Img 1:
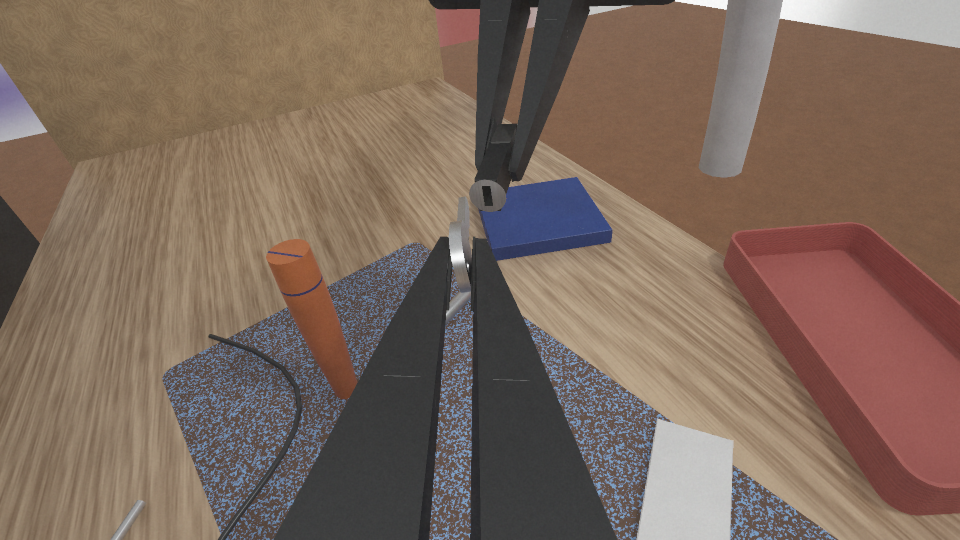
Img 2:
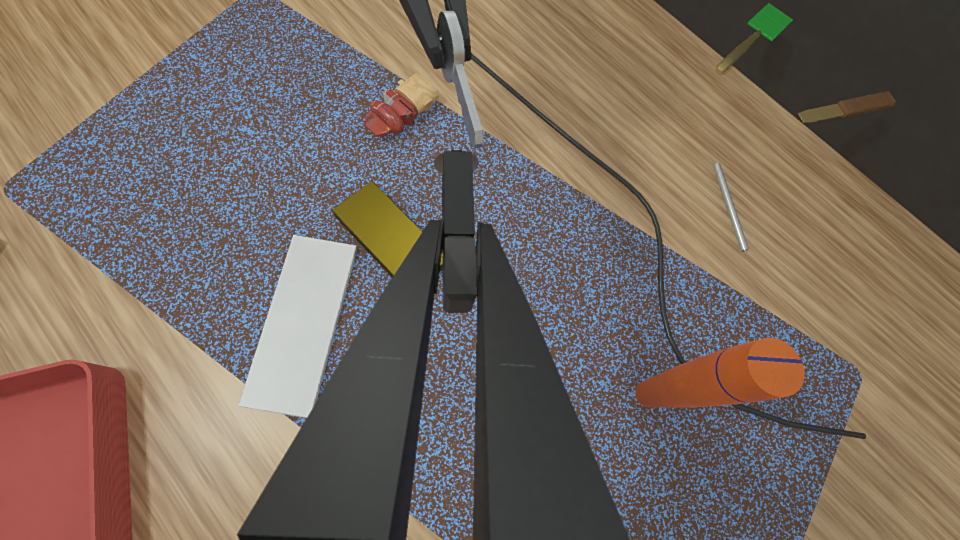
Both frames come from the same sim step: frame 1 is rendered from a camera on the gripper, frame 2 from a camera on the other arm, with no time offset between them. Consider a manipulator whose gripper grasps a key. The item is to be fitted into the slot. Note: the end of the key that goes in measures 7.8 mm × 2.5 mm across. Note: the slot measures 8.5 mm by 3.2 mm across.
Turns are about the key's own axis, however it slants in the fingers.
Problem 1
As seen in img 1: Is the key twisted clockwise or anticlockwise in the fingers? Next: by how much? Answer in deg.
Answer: anticlockwise, 14°
